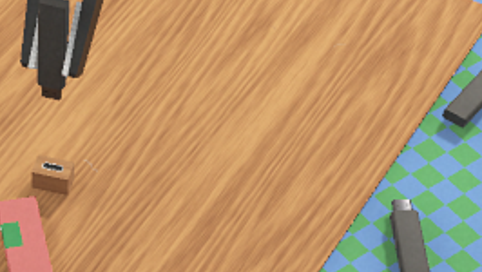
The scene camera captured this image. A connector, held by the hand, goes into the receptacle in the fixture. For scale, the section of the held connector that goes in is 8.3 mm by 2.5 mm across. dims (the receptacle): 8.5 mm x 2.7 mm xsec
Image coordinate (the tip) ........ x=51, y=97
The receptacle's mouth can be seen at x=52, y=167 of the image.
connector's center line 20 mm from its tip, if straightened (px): x=50, y=60

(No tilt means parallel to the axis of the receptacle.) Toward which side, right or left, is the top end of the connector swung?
right

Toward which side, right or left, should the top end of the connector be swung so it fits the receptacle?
left

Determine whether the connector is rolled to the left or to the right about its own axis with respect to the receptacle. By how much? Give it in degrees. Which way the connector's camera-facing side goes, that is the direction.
Hard to tell from this view: probably between 25.0° left and 5.0° right. A closer look or another angle would help.
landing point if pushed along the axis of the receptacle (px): x=52, y=164
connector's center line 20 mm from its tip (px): x=52, y=58

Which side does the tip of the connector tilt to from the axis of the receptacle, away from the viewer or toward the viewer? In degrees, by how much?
toward, 3.8°
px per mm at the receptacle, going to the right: 2.4
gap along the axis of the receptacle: 40 mm
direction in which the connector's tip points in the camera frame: [-0.02, 0.64, 0.77]

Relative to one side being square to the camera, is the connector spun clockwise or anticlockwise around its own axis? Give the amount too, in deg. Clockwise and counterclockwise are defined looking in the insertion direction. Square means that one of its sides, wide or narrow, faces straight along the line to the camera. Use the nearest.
Unclear from this view: probably between 34.0° clockwise and 5.0° clockwise. I'd look again from closer, or from another side.
